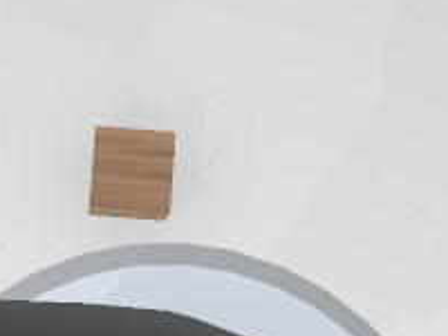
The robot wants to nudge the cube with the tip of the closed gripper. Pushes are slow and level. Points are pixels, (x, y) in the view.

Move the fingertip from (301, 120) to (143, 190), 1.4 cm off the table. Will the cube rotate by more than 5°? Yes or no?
Yes
